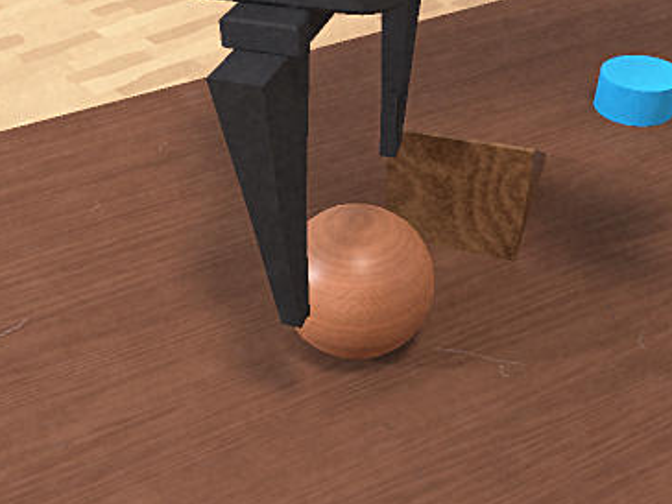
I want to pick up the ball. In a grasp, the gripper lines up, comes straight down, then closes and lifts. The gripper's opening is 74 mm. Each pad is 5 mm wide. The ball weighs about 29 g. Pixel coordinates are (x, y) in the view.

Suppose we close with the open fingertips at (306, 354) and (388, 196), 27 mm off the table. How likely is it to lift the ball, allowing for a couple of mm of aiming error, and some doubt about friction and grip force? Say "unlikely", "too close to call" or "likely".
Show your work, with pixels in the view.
Way in: clear.
The fingers overlap it by 19 mm from their tips.
Width at the pads: 43 mm
Once gripped, the pads press on it about 10° from head-on.
Weight: about 29 g
Center of mass: (355, 281), 2 mm horizontally from the middle of where it's gripped
The pads can hold that.
Answer: likely
